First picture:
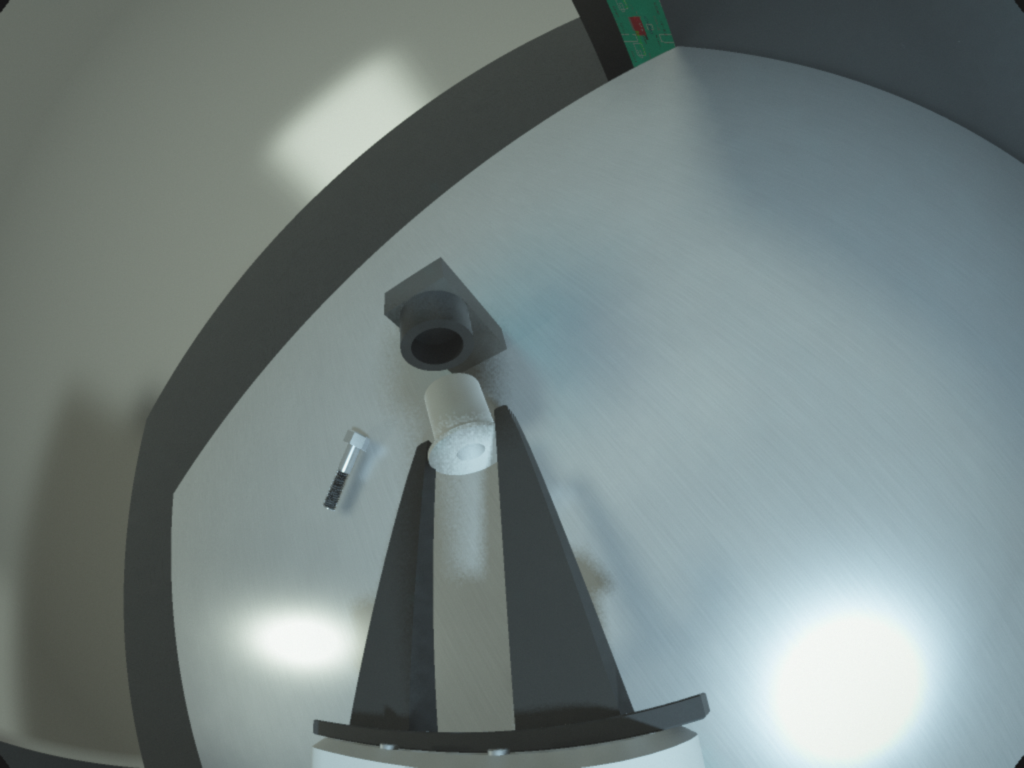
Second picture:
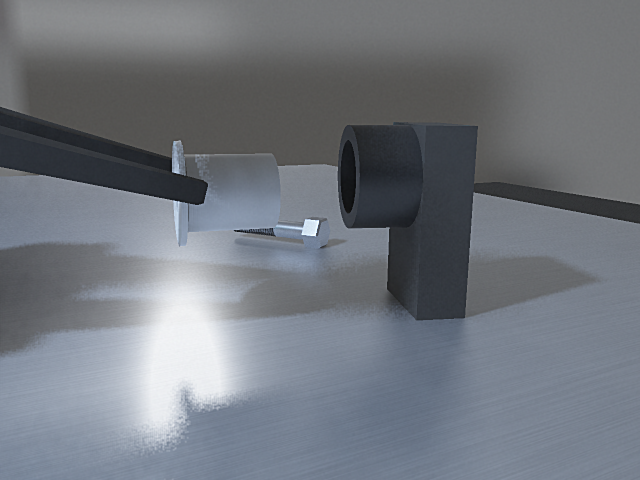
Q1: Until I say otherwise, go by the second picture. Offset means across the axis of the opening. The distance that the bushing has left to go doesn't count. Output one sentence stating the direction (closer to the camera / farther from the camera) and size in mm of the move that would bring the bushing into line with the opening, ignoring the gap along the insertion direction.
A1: Move it 1.8 mm farther from the camera.

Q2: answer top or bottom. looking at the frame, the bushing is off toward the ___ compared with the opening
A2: bottom

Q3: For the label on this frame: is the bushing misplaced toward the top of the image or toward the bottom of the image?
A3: Bottom

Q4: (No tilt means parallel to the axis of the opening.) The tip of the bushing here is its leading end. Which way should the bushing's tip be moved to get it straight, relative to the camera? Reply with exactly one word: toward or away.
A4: toward

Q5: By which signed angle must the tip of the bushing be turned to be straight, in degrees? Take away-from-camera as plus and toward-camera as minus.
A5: -8°
